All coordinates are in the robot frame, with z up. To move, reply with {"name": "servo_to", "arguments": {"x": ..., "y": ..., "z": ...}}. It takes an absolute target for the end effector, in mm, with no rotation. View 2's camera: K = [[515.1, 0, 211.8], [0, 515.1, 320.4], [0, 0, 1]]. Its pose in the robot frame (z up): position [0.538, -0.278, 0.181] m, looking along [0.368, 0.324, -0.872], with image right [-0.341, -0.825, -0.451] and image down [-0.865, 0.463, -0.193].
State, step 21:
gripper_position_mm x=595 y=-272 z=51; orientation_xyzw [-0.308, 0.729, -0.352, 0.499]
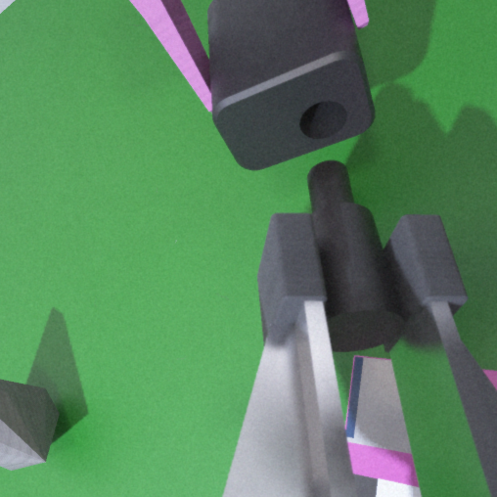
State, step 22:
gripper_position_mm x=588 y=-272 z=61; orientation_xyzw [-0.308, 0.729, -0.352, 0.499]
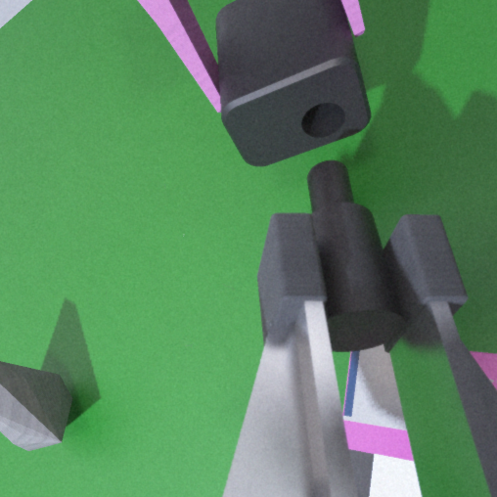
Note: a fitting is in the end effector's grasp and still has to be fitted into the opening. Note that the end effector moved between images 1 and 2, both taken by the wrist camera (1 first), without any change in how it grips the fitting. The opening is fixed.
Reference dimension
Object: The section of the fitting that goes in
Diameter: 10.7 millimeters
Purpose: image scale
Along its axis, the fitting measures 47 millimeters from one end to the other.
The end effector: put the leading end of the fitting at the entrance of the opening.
{"name": "servo_to", "arguments": {"x": 605, "y": -278, "z": 57}}
